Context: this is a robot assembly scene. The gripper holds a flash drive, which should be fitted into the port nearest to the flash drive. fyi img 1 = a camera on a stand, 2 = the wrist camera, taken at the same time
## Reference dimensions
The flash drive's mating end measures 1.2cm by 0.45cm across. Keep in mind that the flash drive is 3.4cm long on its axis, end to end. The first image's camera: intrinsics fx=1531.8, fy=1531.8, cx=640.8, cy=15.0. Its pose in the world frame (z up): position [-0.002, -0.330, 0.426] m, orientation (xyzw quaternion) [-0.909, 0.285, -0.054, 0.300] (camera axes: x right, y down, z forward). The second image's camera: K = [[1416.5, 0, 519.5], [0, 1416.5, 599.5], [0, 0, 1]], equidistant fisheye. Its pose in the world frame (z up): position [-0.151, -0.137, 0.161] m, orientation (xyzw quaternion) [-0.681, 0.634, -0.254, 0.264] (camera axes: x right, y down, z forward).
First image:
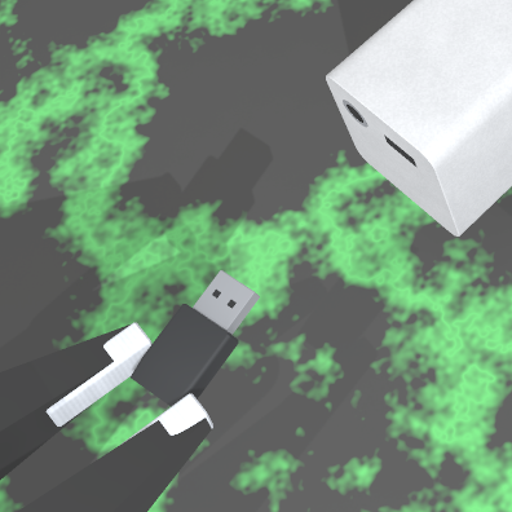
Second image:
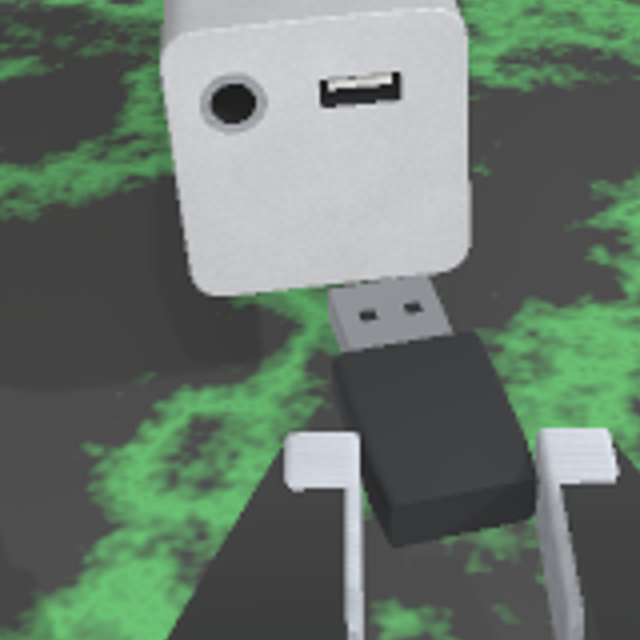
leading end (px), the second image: (377, 294)
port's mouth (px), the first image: (400, 151)
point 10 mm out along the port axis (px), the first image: (373, 175)
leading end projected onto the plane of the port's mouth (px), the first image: (393, 145)
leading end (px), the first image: (240, 283)
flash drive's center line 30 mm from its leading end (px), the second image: (451, 481)
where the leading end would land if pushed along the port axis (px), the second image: (340, 91)

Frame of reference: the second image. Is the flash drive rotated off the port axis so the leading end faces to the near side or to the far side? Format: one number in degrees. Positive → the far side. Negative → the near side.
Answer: -9.2
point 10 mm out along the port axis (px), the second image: (367, 120)
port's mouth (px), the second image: (360, 90)
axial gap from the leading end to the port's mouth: 54.5 mm

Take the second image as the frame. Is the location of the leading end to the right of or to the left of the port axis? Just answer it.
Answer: left

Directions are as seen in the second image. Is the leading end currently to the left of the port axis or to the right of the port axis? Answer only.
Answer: left

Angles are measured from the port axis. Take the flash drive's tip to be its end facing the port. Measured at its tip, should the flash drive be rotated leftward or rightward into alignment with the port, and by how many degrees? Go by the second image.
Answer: Rightward, 7.6°
